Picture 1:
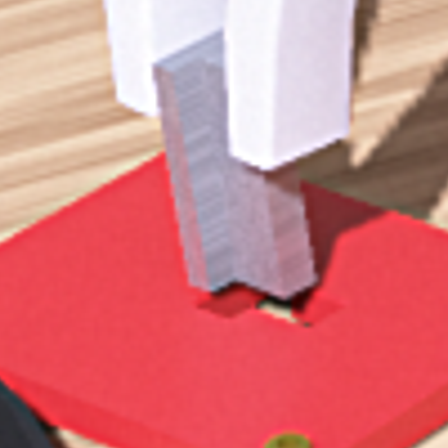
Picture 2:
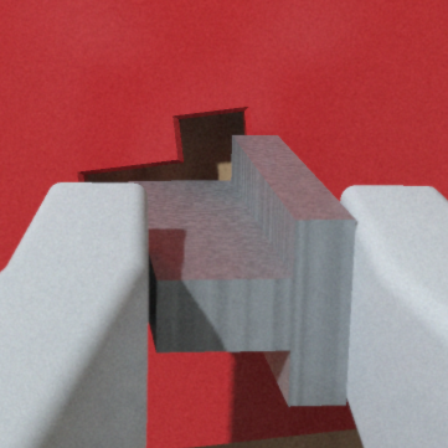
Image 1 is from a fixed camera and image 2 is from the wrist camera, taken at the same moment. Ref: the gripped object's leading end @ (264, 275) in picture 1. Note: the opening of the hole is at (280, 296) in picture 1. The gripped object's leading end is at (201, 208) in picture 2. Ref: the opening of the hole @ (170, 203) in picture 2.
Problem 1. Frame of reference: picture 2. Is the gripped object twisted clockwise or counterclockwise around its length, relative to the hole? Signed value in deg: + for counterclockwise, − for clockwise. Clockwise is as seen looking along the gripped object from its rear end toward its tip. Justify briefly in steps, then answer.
Across its tip, its midline runs from (128, 209) to (275, 207)
Matched to the hole, that would run from (128, 219) to (274, 197)
So it's rolled about 8° clockwise
So: -8
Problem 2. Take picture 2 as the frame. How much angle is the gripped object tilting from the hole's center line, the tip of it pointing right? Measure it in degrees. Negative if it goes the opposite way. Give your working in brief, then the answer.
Tip at (201, 208)
30 mm back along its center line: (241, 289)
If it were straight, that would be at (215, 309)
The difference has a component of 27.6 px right
At about 11.21 px/mm, that's 27.6 / 11.21 = 2.5 mm
Its rear end leans asin(2.5 / 30) = 5° that way, so its tip points left
So: -5
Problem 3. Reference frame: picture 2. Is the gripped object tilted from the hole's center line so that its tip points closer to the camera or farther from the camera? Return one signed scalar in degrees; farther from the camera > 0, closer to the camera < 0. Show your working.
If it were straight, the gripped object would be seen about 18° from end-on
It's seen about 16° from end-on
Its rear end leans 18 - 16 = 2° closer to the camera, so its tip points farther from the camera
So: 2
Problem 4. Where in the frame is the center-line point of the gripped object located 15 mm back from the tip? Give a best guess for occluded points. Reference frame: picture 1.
(249, 188)
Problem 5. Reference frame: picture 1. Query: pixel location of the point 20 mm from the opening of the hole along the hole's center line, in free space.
(274, 178)
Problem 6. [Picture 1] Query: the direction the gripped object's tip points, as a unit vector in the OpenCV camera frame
[0.13, 0.91, 0.38]
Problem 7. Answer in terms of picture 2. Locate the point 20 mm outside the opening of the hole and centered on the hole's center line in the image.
(174, 263)
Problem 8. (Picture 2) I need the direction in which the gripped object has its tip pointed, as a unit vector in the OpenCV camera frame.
[-0.07, -0.26, 0.96]
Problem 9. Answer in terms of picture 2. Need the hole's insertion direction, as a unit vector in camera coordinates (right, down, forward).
[0.01, -0.32, 0.95]
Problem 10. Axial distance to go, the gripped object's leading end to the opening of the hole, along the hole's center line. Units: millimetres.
2.2 mm
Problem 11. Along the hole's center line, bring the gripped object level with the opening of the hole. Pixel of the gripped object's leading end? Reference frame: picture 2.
(201, 202)
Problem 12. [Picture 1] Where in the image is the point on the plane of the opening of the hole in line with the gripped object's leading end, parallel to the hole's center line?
(265, 288)
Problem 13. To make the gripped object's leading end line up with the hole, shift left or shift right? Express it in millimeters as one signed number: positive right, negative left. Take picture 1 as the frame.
2.3
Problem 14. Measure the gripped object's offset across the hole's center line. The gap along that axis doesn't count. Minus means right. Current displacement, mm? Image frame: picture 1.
2.3 mm
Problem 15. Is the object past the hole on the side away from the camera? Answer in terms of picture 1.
Yes
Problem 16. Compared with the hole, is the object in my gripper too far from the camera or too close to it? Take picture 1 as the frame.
It's too far from the camera.
